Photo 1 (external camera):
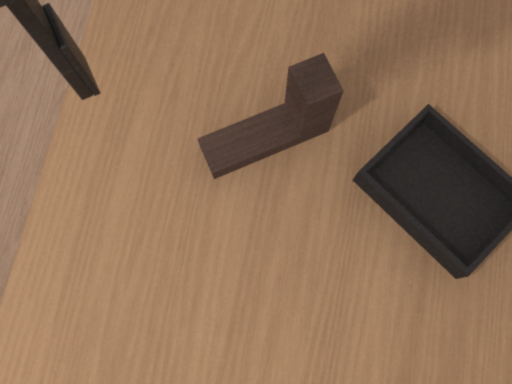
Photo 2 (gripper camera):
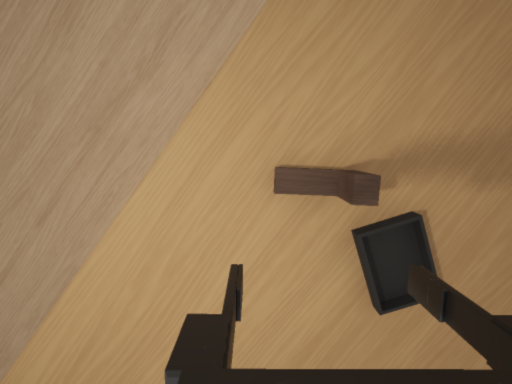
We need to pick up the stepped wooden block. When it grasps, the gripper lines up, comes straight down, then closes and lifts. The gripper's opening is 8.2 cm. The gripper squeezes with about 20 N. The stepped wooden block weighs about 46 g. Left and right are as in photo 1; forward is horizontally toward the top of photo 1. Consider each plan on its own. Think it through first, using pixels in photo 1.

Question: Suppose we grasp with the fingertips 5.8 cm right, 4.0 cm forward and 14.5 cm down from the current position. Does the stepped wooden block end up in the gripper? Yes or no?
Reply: Open fingertips: (268, 128) and (384, 75)
Their height above the table: 6.1 cm
Way in: clear.
The fingers overlap it by 0.7 cm from their tips.
Width at the pads: 2.4 cm
Once gripped, the pads press on it head-on.
Weight: about 46 g
Center of mass: (286, 117), 2.2 cm horizontally from the middle of where it's gripped
The pads can hold that.
Answer: Yes

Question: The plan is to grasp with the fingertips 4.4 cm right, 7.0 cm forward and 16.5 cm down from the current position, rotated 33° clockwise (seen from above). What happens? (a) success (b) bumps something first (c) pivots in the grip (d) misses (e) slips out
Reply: Open fingertips: (240, 66) and (360, 81)
Their height above the table: 4.2 cm
Way in: clear.
The fingers overlap it by 2.7 cm from their tips.
They meet a corner or a slope.
That's too steep for friction to hold.
Answer: e

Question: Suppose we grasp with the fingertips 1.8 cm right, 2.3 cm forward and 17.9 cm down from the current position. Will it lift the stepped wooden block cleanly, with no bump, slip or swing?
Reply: Open fingertips: (208, 170) and (317, 122)
Their height above the table: 2.8 cm
Way in: a finger hits the stepped wooden block at (321, 86).
Answer: No

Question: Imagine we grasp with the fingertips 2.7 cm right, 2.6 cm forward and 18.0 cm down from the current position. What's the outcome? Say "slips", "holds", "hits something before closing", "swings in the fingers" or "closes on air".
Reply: Open fingertips: (222, 166) and (329, 118)
Their height above the table: 2.7 cm
Way in: a finger hits the stepped wooden block at (336, 81).
Answer: hits something before closing
